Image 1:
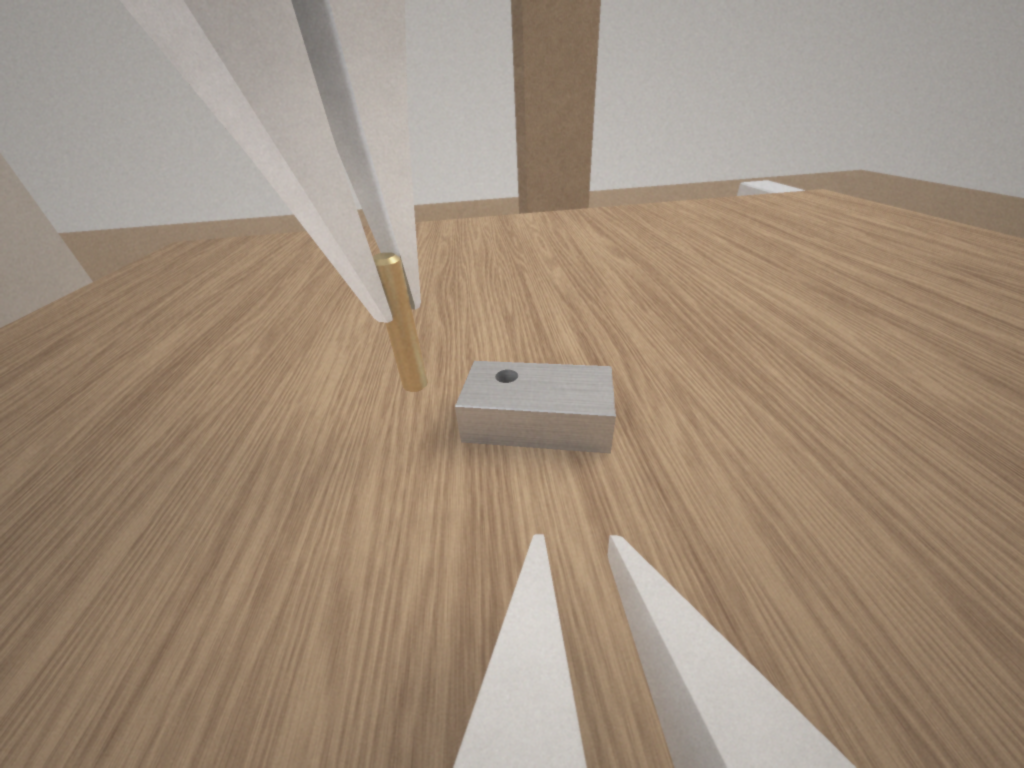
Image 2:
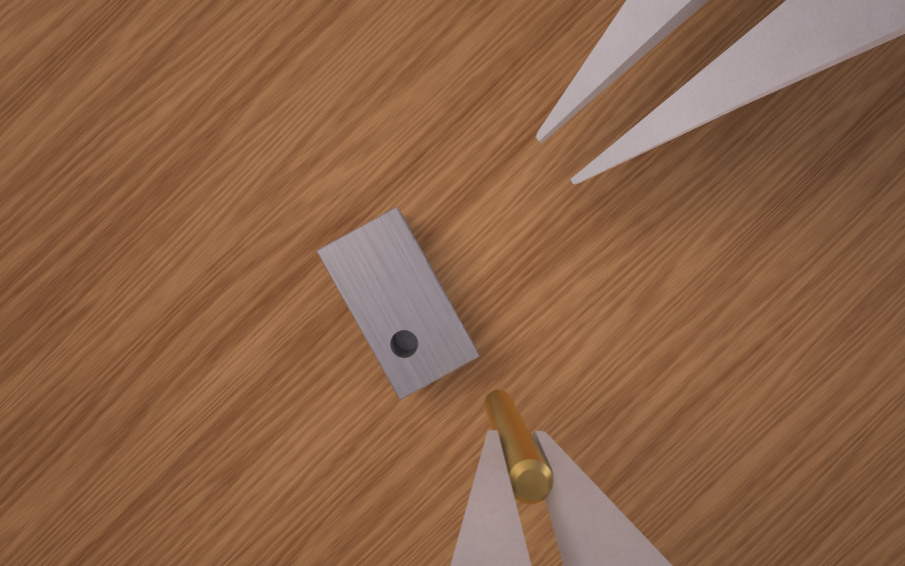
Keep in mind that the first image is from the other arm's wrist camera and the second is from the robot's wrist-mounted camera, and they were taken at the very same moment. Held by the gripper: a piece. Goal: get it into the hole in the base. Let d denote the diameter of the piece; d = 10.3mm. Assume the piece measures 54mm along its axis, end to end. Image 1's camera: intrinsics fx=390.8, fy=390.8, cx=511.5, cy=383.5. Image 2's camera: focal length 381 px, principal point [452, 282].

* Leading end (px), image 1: [416, 386]
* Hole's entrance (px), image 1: [506, 376]
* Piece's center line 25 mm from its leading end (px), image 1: [402, 333]
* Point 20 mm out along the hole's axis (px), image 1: [503, 337]
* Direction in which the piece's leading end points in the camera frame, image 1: [0.05, 0.80, 0.59]
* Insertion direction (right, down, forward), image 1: [0.05, 0.80, 0.59]
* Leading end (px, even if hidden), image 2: [497, 402]
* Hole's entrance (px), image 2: [404, 344]
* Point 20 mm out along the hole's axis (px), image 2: [397, 355]
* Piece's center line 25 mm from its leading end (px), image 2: [509, 430]
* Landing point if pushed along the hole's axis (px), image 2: [495, 395]
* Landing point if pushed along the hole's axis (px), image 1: [419, 400]
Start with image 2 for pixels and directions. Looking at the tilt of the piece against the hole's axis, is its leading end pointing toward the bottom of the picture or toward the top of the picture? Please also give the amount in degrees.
0°
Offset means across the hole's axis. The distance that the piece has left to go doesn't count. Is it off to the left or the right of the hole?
right
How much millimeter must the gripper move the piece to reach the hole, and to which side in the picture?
34.7 mm to the left
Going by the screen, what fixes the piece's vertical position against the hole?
Bring it higher
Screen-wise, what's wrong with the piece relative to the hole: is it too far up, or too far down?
It's too far down on the screen.
